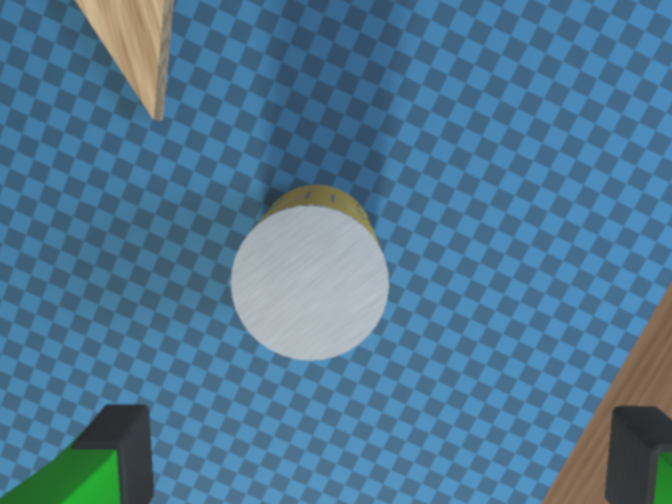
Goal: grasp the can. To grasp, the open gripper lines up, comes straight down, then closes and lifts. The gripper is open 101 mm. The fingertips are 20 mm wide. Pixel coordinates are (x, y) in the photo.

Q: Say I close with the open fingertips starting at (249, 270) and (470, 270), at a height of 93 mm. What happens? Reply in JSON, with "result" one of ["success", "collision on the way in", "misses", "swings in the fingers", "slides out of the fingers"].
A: {"result": "collision on the way in"}
